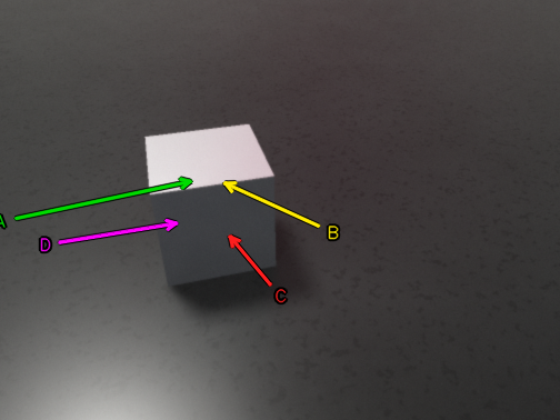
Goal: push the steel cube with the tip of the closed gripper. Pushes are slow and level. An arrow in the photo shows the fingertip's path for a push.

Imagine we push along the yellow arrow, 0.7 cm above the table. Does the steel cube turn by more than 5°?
Yes
